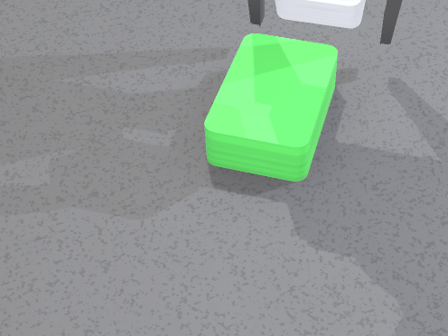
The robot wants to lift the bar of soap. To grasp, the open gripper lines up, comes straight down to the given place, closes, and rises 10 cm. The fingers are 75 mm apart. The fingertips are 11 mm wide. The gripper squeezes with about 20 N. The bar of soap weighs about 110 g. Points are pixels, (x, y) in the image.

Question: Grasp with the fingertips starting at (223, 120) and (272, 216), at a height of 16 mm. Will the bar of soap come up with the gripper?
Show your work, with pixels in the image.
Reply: Way in: a finger hits the bar of soap at (231, 103).
Answer: No
